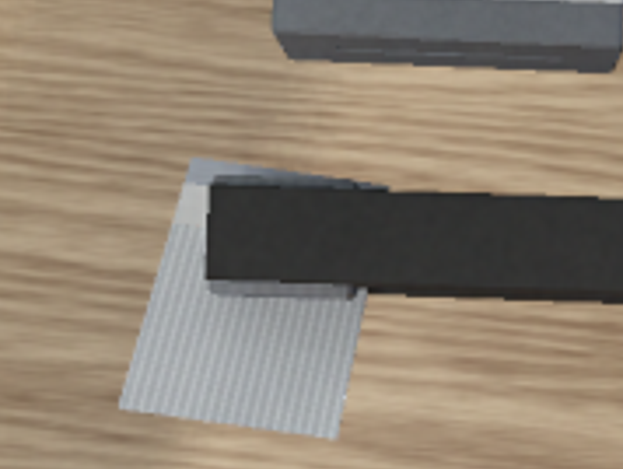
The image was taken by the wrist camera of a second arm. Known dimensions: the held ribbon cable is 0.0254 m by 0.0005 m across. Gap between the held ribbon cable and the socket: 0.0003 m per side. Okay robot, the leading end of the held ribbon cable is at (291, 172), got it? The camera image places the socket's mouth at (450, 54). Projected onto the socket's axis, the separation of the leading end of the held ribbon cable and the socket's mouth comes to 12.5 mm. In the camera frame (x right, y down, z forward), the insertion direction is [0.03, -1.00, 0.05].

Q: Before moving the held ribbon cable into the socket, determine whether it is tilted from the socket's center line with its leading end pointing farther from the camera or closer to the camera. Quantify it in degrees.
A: farther, 25.8 degrees
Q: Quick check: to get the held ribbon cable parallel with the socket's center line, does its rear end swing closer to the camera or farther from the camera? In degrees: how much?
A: farther, 25.8 degrees
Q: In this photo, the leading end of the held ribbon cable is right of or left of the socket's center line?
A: left
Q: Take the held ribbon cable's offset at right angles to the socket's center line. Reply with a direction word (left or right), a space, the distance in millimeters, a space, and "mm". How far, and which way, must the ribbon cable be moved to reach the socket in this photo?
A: right 18.7 mm
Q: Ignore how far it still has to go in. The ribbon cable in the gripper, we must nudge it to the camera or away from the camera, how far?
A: To the camera, 17.9 mm.
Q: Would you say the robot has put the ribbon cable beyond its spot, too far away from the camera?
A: Yes
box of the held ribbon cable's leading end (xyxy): [196, 157, 385, 187]
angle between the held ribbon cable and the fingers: 96.3 degrees
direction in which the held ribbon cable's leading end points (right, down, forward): [0.11, -0.86, 0.50]
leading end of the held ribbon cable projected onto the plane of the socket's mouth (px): (295, 75)
